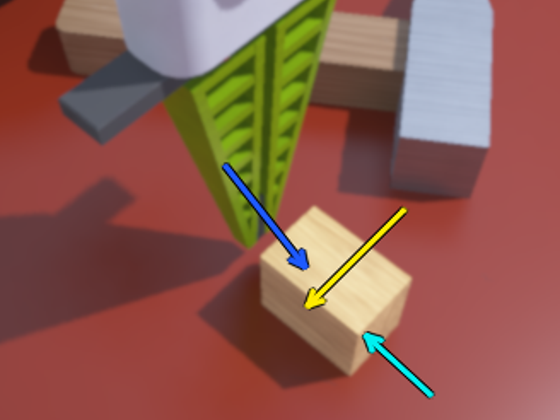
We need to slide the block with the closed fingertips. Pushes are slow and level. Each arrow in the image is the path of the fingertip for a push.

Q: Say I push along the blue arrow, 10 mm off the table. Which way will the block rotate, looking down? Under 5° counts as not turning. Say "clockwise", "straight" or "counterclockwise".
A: straight
